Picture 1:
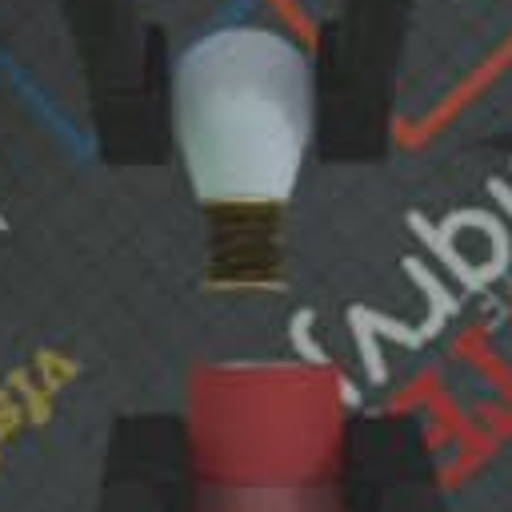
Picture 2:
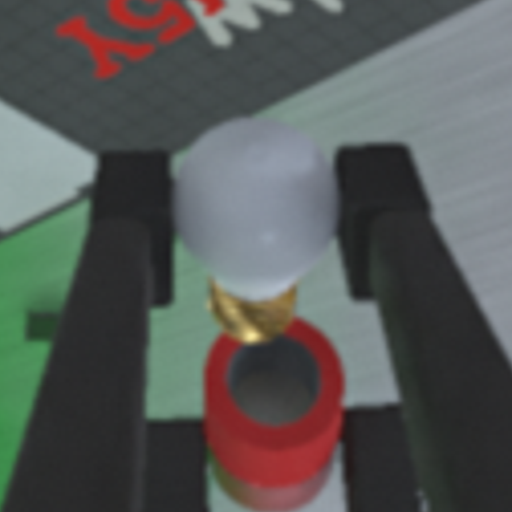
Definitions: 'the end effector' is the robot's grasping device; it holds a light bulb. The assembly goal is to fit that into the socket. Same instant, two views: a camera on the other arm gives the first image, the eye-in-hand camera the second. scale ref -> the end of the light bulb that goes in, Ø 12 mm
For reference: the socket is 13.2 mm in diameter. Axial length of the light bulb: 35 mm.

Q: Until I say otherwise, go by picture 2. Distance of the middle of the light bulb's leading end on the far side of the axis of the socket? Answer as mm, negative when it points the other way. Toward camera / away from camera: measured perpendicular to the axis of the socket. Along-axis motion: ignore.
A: 6.0

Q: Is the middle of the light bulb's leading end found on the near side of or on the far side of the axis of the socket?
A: Far side

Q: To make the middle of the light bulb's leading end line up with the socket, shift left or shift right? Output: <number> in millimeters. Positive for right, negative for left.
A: 3.3
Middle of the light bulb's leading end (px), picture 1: (243, 290)
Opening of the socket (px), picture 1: (264, 364)
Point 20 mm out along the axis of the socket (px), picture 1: (263, 206)
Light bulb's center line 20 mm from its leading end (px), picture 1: (243, 140)
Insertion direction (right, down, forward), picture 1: [0.00, 0.99, -0.13]
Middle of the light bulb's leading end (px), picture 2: (252, 302)
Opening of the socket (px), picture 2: (273, 377)
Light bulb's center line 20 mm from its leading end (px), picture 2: (254, 224)
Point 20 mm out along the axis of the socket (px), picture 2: (277, 306)
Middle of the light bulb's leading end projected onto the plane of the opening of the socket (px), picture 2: (251, 335)
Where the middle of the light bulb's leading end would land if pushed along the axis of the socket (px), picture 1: (244, 362)
